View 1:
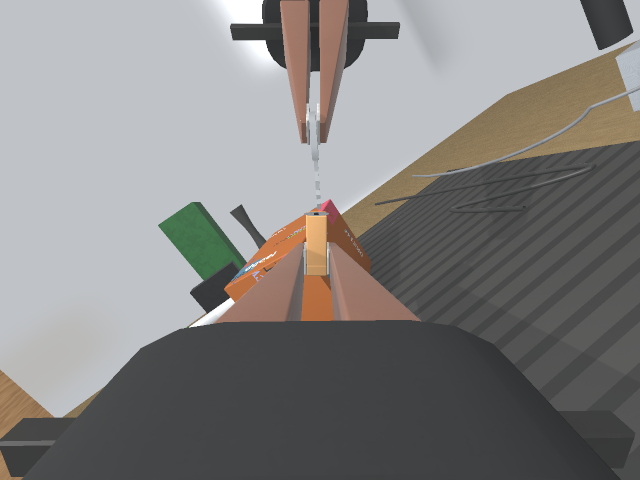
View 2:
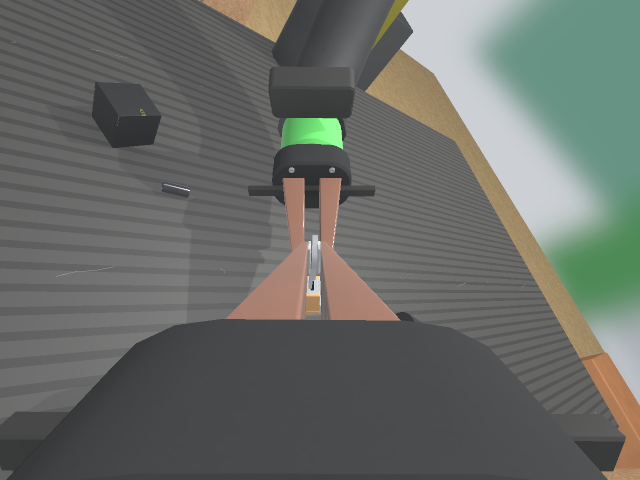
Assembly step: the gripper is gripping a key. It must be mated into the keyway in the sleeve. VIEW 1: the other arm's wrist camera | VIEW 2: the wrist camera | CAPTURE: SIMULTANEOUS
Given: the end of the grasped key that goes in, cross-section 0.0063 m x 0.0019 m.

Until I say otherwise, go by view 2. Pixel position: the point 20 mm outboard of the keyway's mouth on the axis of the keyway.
[312, 270]

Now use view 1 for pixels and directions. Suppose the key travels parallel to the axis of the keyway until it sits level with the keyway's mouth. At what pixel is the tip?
[319, 213]

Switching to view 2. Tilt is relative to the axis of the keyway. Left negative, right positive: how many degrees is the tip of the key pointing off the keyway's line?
-3.7°

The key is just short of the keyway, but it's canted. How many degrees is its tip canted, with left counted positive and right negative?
+3.7°

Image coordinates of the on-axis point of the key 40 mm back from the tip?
[314, 251]

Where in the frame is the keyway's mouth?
[312, 285]

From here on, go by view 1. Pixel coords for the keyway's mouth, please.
[316, 213]

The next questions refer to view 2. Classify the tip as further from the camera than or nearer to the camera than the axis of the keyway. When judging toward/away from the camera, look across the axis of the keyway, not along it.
nearer

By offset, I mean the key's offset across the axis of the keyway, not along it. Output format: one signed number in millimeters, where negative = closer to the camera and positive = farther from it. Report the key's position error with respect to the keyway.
-1

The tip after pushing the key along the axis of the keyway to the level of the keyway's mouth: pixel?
[309, 287]

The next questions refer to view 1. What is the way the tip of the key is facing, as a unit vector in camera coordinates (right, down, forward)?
[0.07, 0.96, 0.26]

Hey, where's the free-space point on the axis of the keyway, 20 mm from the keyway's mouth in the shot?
[316, 172]

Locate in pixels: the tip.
[319, 209]

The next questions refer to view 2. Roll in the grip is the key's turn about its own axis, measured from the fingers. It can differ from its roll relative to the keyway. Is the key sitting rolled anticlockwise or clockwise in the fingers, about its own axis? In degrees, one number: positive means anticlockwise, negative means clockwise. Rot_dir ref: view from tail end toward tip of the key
-0.2

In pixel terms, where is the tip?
[309, 286]

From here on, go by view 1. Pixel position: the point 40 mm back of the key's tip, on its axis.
[313, 123]

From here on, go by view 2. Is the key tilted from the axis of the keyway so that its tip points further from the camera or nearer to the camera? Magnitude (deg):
0.0°

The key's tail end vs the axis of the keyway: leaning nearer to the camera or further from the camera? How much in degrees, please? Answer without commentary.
0.0°
